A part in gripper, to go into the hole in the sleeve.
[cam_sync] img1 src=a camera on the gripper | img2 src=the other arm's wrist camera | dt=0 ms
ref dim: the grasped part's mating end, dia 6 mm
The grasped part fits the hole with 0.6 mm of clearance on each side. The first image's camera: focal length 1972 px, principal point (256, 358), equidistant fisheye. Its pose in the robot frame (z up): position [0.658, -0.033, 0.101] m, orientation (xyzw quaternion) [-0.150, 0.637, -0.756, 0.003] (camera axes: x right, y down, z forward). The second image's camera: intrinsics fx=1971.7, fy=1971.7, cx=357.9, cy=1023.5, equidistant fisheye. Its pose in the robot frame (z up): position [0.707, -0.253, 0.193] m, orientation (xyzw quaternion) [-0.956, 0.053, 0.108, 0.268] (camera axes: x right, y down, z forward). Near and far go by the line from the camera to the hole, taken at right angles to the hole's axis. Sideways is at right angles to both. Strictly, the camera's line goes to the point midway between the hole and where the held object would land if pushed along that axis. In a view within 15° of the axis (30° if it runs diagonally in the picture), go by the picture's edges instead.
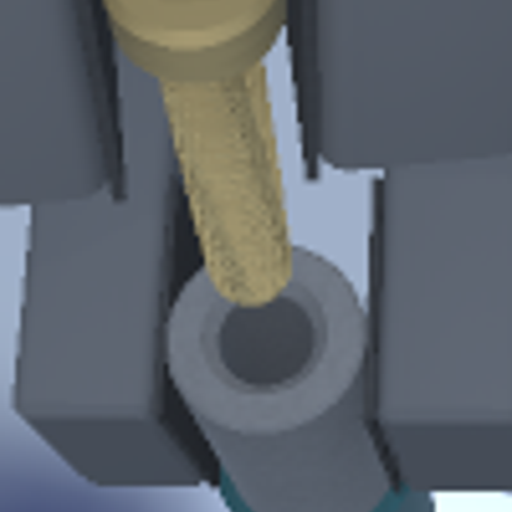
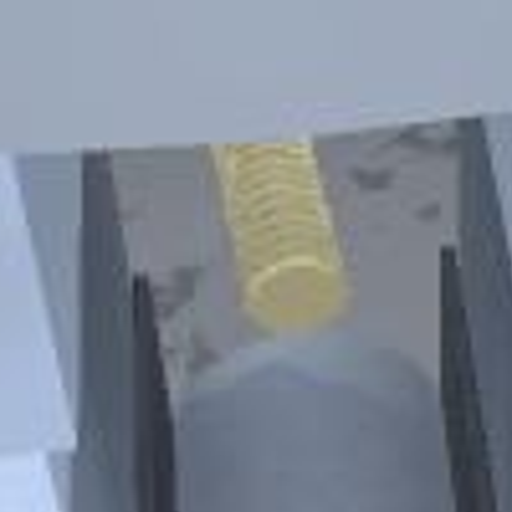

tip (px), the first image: (250, 267)
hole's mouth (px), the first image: (263, 334)
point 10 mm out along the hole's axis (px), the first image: (241, 281)
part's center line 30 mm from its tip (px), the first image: (212, 76)
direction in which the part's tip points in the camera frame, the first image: [0.07, 0.31, 0.95]
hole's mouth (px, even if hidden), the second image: (307, 417)
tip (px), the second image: (297, 300)
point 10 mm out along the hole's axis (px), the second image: (296, 288)
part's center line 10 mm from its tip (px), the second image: (272, 187)
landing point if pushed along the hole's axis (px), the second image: (305, 388)
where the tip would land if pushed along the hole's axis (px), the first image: (265, 302)
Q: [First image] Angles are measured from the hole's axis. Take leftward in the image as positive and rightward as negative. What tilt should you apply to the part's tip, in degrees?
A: -4°
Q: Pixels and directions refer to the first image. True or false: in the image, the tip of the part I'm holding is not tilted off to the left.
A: False
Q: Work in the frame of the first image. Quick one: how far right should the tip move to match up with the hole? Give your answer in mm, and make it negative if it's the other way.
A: -1.0
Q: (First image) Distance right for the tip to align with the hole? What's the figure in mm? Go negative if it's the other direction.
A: -1.0
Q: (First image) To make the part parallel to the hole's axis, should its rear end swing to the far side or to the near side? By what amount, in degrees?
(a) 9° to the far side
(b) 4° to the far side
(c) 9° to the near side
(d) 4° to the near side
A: b
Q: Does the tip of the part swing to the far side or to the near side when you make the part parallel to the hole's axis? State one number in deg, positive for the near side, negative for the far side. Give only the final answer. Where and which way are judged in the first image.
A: 4
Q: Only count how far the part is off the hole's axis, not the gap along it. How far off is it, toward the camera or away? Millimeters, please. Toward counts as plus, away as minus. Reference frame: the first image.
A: -2.2 mm
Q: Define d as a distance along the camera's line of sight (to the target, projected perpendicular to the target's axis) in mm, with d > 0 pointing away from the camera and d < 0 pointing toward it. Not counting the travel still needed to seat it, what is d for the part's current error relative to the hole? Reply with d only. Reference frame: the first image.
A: 2.2
